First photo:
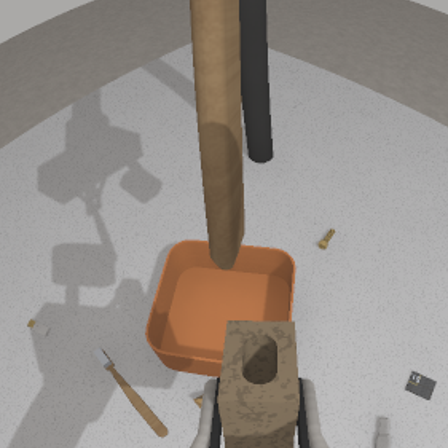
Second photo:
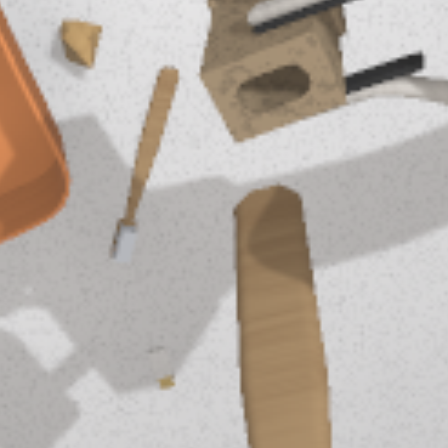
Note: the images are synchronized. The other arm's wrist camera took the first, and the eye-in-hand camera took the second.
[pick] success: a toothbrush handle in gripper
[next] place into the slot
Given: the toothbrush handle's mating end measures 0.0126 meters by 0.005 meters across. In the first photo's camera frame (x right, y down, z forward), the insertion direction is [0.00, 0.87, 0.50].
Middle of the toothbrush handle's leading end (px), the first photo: x=229, y=257
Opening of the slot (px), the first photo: x=259, y=358
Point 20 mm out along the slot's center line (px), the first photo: x=259, y=298
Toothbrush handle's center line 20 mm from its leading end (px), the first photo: x=223, y=170
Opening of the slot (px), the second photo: x=273, y=89
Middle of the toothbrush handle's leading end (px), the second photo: x=266, y=194
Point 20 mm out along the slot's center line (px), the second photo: x=271, y=139
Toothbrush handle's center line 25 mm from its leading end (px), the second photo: x=274, y=278
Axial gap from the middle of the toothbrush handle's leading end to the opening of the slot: 28.0 mm
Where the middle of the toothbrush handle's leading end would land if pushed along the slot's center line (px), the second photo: x=270, y=118
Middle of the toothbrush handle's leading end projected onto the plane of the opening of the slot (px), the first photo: x=235, y=346
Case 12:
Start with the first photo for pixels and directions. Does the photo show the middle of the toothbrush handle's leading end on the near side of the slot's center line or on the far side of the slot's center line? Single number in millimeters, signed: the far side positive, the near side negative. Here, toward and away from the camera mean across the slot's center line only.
3.9
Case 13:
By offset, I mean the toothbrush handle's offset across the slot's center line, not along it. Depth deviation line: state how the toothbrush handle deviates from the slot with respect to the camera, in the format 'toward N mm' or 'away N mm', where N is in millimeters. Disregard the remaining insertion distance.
away 3.9 mm
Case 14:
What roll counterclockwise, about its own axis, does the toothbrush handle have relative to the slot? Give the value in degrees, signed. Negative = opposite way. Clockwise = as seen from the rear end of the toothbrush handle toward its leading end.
-10
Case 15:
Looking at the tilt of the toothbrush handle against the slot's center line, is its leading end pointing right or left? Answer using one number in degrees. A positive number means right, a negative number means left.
0
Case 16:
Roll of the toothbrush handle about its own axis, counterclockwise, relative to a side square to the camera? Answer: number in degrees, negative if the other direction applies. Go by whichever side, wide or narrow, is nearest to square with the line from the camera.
-17
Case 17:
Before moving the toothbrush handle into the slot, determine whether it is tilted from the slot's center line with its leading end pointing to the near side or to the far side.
Far side
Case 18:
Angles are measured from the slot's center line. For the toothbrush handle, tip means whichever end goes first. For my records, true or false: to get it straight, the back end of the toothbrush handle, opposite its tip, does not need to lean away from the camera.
False
